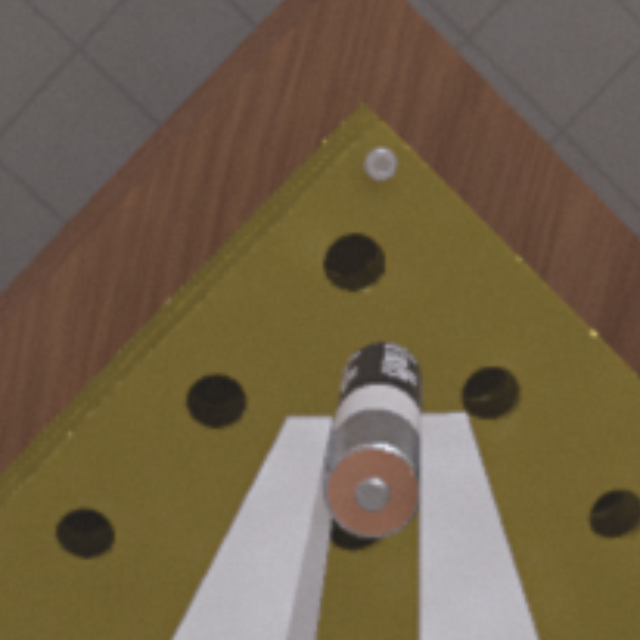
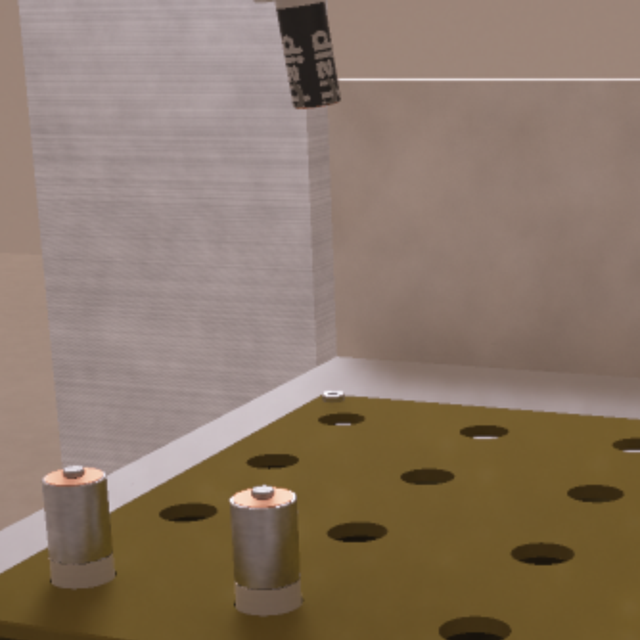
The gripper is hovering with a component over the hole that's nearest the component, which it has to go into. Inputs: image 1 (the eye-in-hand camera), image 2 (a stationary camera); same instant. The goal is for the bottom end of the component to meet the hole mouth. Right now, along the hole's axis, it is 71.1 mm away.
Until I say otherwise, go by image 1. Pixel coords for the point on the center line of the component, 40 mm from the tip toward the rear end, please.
[373, 480]
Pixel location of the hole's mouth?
[354, 264]
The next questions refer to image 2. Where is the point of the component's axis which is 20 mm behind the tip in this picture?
[301, 9]
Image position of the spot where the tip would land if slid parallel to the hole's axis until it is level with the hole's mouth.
[329, 421]
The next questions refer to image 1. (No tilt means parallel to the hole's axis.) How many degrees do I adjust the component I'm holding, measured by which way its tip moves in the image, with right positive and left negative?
-8°
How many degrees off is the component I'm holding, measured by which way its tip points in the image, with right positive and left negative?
8°
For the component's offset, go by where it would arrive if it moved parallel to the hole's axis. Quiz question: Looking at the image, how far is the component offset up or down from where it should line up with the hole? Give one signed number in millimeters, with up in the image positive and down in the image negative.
-0.8 mm
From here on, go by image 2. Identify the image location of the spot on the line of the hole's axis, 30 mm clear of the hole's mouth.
[337, 291]
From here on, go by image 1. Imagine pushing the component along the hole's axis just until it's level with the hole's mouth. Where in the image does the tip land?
[336, 269]
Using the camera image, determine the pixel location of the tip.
[382, 380]
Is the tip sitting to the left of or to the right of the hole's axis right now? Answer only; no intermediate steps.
left
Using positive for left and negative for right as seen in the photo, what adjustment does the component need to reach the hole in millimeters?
-3.3 mm
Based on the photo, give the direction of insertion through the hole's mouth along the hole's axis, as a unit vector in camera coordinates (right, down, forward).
[-0.12, -0.20, 0.97]
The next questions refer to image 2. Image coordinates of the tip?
[317, 105]
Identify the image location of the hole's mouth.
[341, 419]
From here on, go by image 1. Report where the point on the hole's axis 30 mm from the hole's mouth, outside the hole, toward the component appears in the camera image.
[373, 302]
